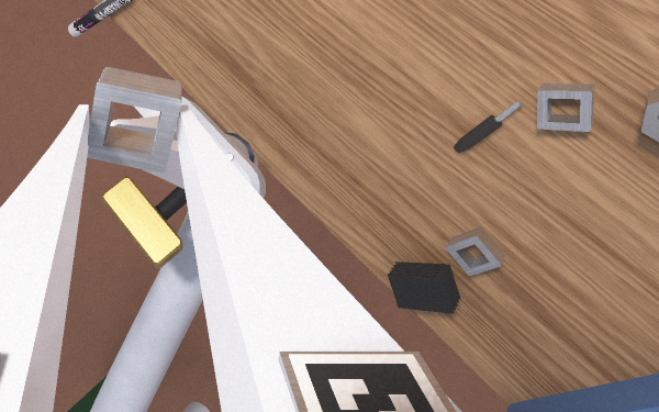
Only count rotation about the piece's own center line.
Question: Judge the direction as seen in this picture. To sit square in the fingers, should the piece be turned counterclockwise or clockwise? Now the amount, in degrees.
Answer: counterclockwise, 10 degrees
